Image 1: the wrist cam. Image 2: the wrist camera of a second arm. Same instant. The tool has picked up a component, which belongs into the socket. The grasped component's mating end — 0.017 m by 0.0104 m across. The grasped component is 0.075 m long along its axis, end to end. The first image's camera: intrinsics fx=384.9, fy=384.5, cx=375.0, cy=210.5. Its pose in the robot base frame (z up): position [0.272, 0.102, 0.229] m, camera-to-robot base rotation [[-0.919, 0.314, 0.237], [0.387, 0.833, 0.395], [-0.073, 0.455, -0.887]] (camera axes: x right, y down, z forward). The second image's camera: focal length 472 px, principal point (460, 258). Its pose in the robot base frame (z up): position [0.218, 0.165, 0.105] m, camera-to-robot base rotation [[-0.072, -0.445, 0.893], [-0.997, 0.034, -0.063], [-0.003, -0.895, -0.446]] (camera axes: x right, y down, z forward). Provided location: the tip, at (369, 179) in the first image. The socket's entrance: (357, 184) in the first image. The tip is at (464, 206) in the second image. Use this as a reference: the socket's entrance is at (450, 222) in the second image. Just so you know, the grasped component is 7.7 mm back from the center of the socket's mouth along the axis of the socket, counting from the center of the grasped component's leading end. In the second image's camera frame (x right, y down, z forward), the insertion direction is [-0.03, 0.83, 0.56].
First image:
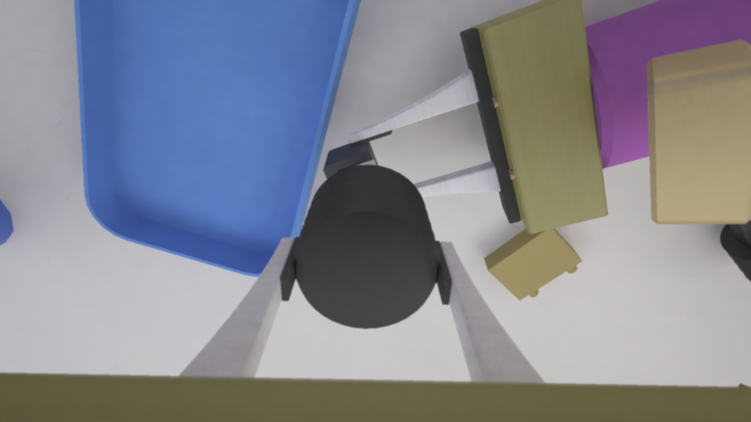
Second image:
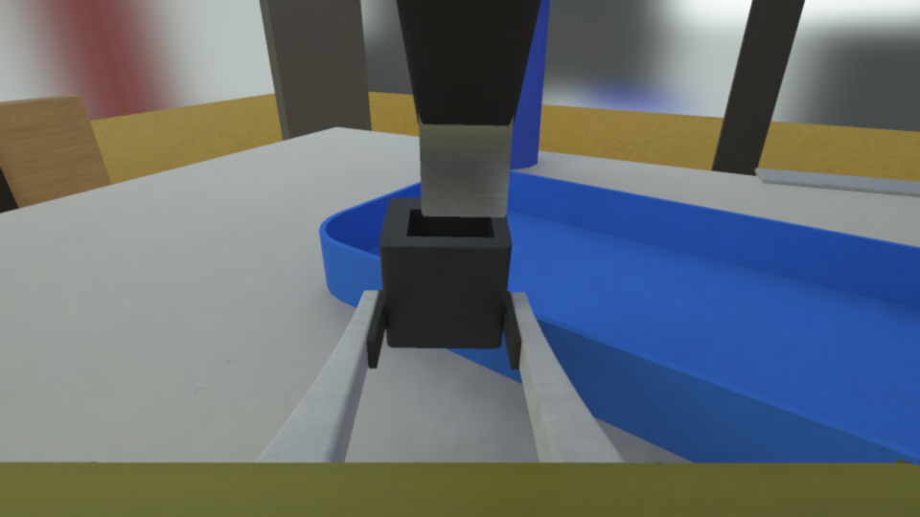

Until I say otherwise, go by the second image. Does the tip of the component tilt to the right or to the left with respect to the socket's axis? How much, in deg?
1° right
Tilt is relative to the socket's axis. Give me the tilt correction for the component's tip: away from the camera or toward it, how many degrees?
Away from the camera, 2°
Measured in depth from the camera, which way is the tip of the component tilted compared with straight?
Toward the camera
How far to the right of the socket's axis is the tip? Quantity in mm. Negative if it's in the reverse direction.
2.9
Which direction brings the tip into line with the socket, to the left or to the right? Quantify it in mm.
2.9 mm left
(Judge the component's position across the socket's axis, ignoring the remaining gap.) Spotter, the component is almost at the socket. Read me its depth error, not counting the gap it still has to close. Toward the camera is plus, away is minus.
+6.4 mm
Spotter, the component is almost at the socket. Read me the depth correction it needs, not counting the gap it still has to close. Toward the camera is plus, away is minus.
-6.4 mm
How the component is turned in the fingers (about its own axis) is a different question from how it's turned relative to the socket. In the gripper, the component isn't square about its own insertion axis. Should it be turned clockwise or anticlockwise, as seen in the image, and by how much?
clockwise, 20°
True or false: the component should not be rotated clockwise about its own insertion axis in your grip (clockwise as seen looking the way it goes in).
False
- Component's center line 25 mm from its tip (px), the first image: (368, 201)
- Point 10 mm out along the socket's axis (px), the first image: (357, 191)
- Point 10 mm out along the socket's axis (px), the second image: (451, 183)
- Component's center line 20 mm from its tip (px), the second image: (465, 109)
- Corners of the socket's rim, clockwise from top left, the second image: (410, 209), (490, 210), (494, 237), (406, 236)
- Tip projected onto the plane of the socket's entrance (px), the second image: (462, 237)
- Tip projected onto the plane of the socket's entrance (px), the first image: (368, 174)
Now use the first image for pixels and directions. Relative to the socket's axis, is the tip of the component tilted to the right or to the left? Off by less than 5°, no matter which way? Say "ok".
ok
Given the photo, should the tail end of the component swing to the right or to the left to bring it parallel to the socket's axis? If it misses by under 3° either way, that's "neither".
neither
